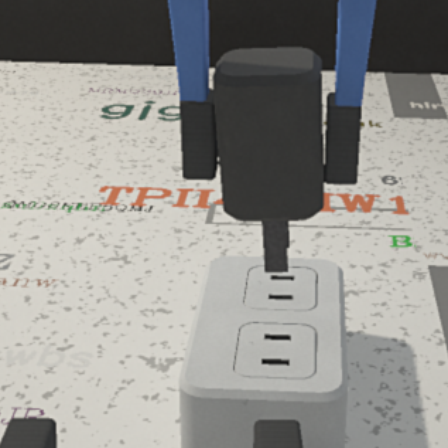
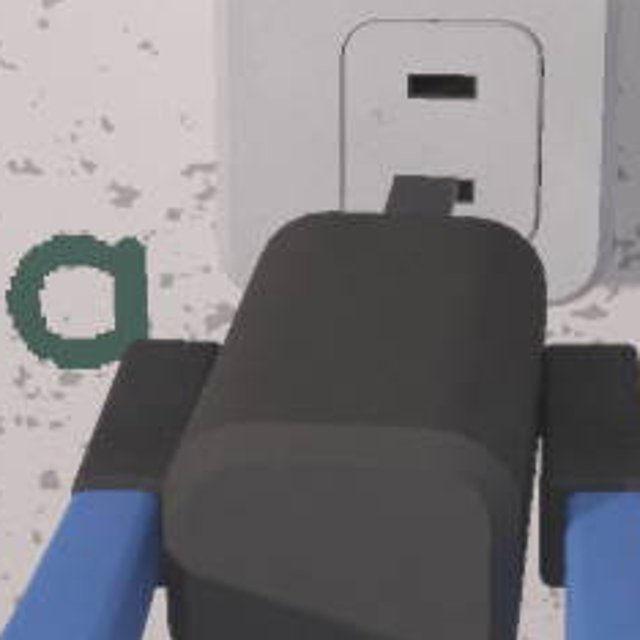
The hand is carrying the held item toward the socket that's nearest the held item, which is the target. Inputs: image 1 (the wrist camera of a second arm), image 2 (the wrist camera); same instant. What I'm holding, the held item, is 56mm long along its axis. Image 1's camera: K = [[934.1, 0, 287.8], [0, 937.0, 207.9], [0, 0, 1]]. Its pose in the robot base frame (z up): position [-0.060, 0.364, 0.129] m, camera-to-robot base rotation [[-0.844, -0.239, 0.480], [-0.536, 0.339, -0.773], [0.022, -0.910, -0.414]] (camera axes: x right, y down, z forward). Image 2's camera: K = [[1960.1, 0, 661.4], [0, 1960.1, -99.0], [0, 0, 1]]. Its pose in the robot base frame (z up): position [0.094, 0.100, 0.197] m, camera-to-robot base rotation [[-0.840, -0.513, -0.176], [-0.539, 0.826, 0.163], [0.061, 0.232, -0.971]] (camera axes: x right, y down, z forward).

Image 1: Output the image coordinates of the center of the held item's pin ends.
(277, 259)

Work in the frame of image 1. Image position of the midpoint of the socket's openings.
(276, 349)

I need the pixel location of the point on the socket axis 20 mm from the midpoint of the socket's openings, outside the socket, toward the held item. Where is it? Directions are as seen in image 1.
(277, 287)

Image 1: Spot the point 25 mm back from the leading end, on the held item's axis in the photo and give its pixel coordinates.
(273, 176)

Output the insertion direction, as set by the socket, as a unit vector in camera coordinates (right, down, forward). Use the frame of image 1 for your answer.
[-0.02, 0.91, 0.41]

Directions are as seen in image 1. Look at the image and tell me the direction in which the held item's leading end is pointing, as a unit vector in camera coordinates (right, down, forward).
[0.04, 0.88, 0.46]

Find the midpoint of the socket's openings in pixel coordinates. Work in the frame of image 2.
(441, 139)

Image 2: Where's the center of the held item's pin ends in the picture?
(426, 238)

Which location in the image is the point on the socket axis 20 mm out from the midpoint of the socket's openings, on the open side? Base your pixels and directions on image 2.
(432, 205)

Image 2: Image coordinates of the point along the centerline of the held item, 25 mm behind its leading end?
(393, 365)

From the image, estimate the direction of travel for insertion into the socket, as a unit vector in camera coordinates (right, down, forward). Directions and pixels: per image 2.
[-0.06, -0.23, 0.97]

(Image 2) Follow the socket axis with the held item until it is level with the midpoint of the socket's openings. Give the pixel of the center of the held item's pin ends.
(440, 139)

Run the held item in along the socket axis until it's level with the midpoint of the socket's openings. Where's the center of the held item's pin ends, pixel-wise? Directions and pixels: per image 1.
(275, 349)

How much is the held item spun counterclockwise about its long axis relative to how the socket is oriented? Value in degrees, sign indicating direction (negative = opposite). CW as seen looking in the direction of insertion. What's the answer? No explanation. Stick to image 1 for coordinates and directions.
0

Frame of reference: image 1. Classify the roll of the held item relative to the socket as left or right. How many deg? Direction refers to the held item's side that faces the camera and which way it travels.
0°

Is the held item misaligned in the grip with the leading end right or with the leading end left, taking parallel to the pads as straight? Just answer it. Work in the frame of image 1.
Right

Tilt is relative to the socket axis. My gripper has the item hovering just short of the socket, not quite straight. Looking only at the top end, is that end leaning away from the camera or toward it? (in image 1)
Toward the camera.

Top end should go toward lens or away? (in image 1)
away

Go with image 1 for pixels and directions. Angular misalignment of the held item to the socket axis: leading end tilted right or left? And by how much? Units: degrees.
4° right

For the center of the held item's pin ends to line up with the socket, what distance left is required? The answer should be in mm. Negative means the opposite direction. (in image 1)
-0.2

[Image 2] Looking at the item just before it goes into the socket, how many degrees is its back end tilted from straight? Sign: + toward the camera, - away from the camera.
-4°

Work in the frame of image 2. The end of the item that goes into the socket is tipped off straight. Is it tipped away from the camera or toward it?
toward
